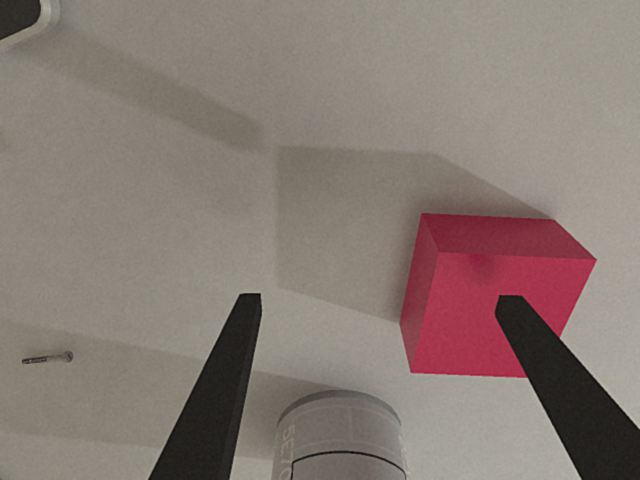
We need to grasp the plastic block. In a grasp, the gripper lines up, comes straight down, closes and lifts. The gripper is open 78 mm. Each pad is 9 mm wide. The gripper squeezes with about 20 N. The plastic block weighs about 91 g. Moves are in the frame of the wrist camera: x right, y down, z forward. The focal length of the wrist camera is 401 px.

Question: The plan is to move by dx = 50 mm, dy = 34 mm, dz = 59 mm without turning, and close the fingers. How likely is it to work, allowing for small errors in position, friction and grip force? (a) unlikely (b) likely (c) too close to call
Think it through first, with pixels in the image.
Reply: Open fingertips: [383, 353] and [546, 354]
Their height above the table: 10 mm
Way in: clear.
Between the pads: nothing. They close 3 mm to the side of it.
Answer: a
